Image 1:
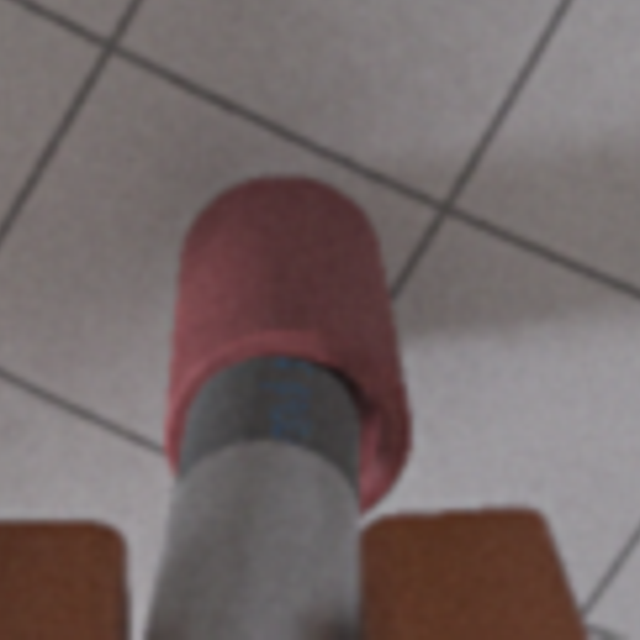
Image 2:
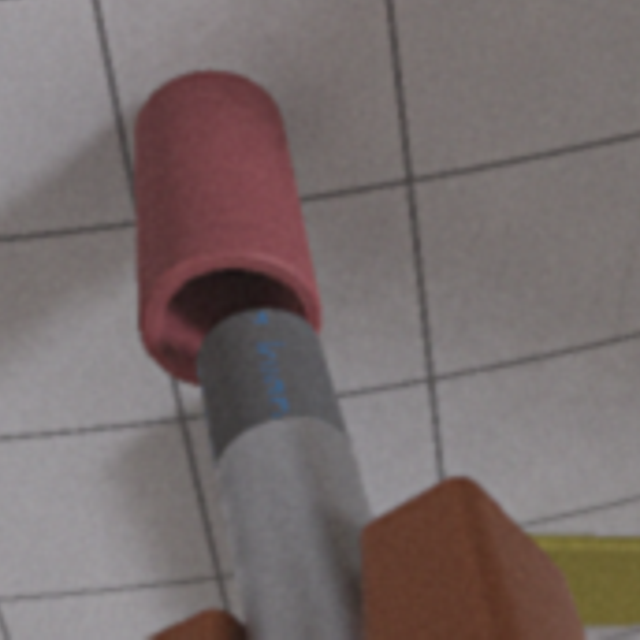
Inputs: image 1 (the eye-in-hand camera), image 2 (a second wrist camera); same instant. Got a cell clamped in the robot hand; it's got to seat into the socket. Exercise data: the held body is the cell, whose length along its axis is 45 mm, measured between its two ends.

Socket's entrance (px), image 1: [288, 439]
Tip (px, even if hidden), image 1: [272, 429]
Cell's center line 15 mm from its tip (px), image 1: [263, 528]
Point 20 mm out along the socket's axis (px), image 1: [295, 586]
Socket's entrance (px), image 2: [230, 325]
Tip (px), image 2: [258, 354]
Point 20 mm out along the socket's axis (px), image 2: [249, 484]
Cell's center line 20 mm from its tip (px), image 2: [298, 518]
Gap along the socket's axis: 2.9 mm
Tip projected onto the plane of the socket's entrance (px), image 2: [255, 334]
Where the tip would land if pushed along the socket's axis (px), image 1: [272, 410]
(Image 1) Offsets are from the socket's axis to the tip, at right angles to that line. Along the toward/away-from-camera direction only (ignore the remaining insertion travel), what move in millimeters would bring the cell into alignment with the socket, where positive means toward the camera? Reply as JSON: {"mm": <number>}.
{"mm": -2.2}
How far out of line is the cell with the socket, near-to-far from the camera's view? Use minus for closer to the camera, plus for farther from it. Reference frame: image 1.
-2.2 mm
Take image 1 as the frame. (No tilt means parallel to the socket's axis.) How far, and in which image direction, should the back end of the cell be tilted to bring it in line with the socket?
2° to the right
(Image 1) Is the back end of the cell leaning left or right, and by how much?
Left, 2°
